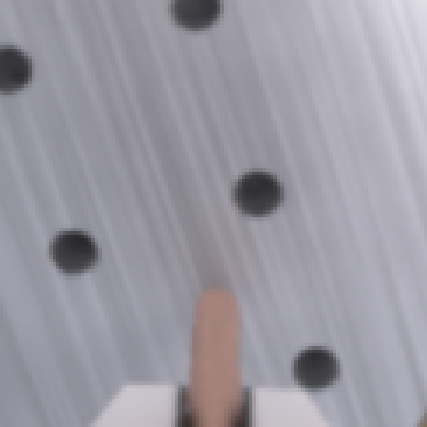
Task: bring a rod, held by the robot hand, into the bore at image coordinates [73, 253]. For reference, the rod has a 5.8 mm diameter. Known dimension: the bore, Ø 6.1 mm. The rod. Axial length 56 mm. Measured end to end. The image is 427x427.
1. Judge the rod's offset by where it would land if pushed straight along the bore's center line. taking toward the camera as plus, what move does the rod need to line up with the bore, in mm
+3 mm
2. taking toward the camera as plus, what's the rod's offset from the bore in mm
-3 mm
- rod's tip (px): (216,310)
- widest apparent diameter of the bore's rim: 46 px
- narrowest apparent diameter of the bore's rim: 44 px
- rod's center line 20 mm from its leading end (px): (215,364)
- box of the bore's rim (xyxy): [50, 231, 96, 275]
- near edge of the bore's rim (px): (77,232)
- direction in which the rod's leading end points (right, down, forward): [-0.03, -0.26, 0.97]
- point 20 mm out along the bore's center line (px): (52,300)
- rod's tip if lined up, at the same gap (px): (72,255)
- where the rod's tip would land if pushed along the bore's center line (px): (217,307)
